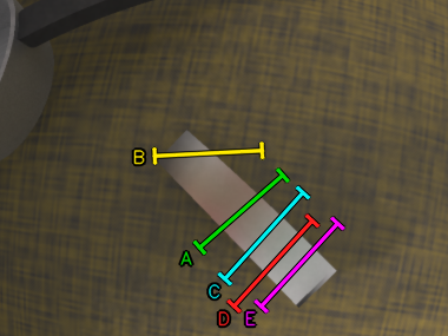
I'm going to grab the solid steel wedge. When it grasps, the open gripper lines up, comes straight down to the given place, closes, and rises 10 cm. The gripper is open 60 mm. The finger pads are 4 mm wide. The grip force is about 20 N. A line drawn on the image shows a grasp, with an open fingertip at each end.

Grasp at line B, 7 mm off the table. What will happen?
It slips out of the fingers as they lift.
